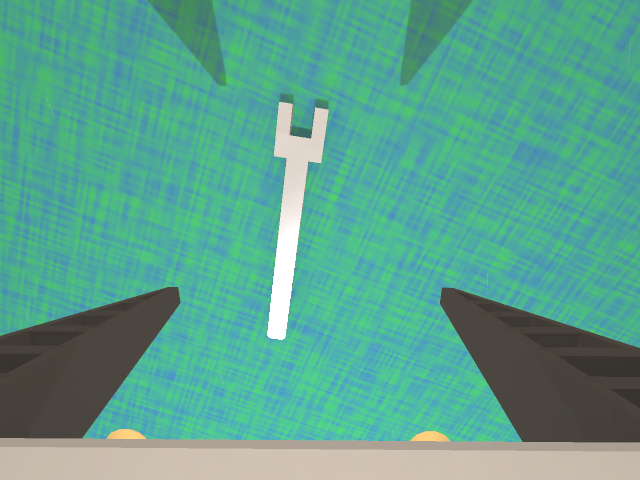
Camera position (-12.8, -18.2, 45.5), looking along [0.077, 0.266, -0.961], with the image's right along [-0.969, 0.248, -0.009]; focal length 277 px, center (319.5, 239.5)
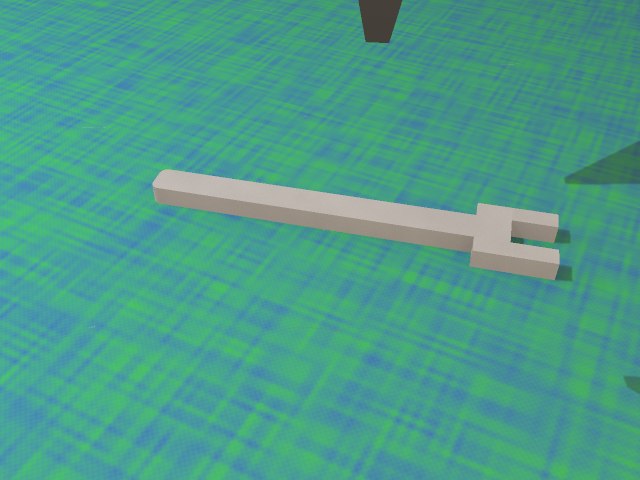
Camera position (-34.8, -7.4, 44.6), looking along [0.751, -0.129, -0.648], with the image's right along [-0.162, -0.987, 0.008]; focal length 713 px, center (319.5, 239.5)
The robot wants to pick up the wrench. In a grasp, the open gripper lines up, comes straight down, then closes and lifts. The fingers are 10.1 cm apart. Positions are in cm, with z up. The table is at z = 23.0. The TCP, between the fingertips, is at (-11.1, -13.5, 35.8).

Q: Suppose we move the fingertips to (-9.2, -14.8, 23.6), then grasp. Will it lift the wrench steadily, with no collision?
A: Yes.

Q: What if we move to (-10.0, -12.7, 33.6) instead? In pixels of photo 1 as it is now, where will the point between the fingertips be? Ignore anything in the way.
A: (294, 293)

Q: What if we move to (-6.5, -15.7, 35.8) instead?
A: (177, 271)

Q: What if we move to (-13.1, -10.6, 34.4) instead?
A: (370, 327)

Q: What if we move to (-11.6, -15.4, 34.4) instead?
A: (311, 237)

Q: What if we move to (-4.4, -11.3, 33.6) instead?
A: (195, 343)

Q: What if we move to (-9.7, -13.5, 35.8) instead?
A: (275, 303)

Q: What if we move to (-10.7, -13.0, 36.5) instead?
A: (302, 317)

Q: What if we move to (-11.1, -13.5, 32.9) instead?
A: (312, 267)
